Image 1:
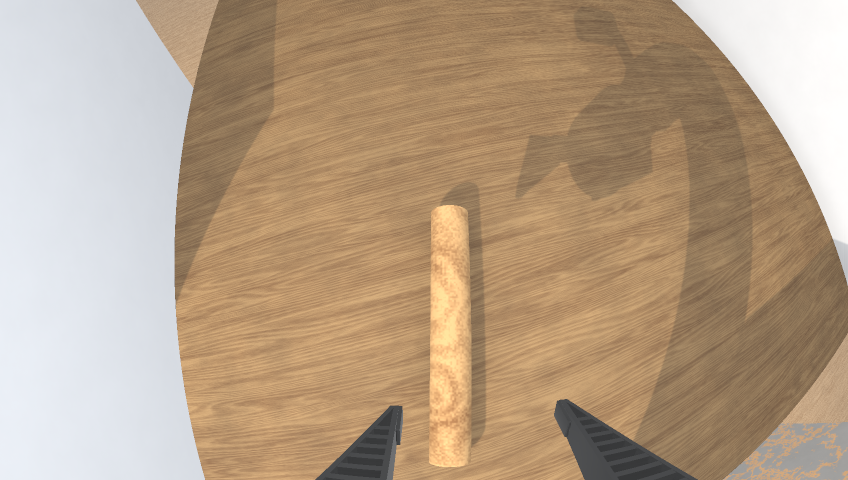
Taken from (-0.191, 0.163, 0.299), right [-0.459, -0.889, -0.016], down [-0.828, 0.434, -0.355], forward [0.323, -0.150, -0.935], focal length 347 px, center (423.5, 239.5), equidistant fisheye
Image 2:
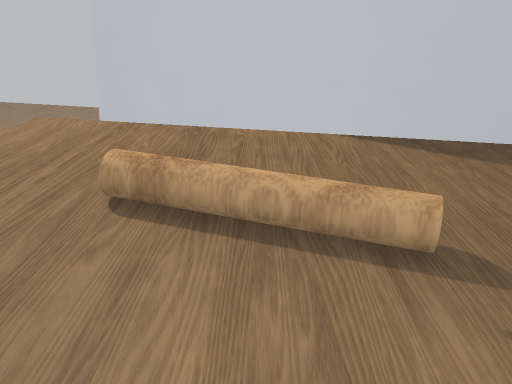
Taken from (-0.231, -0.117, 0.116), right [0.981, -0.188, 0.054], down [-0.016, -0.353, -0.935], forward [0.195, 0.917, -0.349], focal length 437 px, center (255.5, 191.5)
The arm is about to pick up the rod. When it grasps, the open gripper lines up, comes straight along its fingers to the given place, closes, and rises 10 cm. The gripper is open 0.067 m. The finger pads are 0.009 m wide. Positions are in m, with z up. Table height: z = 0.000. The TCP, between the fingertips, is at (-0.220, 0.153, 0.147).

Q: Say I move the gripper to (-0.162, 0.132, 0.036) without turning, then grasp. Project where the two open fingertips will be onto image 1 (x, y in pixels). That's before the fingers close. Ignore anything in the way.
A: (403, 312) and (491, 312)

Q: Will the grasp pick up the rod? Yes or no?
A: No

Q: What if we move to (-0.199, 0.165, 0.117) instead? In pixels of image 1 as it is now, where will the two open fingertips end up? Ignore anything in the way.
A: (368, 378) and (497, 379)

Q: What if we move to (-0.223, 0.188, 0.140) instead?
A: (339, 444) and (487, 448)

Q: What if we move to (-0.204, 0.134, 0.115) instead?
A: (426, 361) and (550, 357)

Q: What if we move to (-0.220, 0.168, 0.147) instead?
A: (372, 427) and (527, 425)
